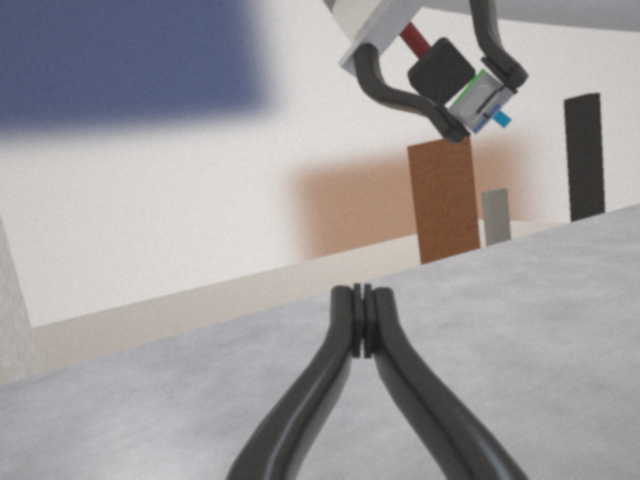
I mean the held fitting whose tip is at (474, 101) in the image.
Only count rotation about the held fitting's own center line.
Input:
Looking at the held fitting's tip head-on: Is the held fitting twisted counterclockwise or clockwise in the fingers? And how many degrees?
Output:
6° counterclockwise
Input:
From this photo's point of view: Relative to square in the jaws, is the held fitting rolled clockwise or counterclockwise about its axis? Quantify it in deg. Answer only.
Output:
6° counterclockwise
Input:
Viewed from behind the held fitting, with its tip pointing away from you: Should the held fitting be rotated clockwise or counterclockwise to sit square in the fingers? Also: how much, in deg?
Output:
6° counterclockwise
